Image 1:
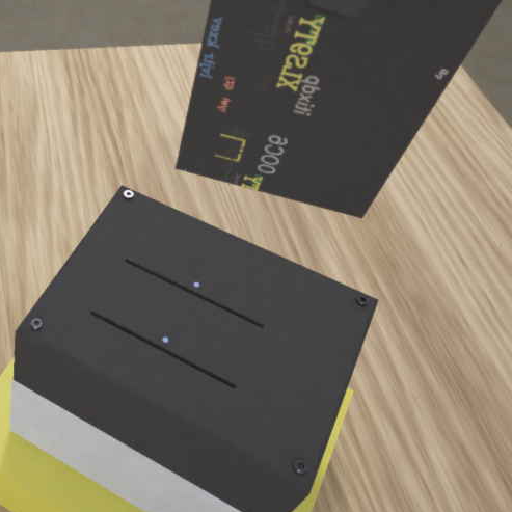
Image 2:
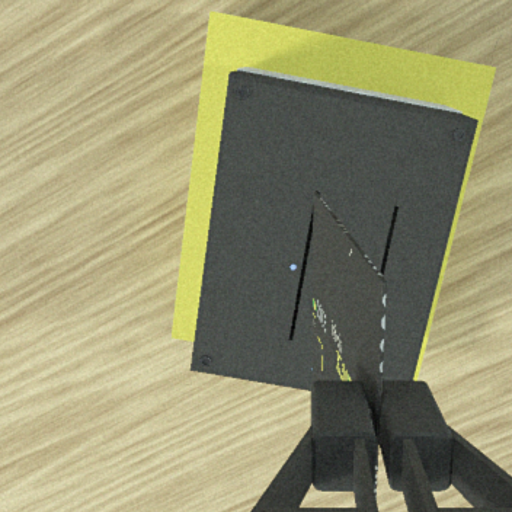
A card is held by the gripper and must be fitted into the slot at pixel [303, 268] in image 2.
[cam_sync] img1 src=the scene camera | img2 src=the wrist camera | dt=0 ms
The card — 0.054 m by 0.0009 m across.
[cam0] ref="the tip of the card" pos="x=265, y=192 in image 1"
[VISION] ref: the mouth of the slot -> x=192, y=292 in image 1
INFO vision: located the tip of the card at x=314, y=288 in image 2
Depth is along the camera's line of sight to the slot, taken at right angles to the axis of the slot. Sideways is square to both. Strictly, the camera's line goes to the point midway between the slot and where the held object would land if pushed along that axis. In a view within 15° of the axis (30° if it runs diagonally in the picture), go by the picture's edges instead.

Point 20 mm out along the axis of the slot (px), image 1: x=204, y=259
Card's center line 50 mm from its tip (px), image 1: x=316, y=68
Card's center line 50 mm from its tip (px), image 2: x=344, y=352
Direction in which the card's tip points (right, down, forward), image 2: [-0.13, -0.43, 0.89]
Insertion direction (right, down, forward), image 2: [0.01, -0.41, 0.91]
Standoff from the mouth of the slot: 62 mm
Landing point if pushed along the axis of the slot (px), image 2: x=314, y=243
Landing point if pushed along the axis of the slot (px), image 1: x=215, y=308

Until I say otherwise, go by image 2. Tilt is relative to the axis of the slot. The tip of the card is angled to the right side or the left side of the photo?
It is angled to the left side.

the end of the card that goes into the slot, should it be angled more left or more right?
right

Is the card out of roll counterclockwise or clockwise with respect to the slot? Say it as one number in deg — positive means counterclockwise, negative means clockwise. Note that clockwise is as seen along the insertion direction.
+10.2

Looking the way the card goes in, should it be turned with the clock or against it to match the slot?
With it

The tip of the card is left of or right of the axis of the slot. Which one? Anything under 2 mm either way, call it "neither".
Right

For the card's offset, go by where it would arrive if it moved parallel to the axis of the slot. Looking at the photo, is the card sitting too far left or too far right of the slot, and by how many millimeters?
Too far right, 4 mm

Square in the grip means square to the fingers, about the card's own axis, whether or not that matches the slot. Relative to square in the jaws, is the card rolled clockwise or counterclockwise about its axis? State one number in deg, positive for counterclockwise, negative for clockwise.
-0.1

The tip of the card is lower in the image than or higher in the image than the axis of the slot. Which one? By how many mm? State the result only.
Higher, 9 mm

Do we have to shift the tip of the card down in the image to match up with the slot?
Yes

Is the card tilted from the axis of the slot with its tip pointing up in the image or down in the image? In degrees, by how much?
Up, 1.8°

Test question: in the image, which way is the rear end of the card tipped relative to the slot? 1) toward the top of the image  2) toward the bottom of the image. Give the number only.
2

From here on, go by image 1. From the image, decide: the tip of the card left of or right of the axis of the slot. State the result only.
Right

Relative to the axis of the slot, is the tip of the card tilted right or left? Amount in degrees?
Right, 1.0°

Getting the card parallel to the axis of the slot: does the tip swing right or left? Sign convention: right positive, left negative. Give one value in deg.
-1.0
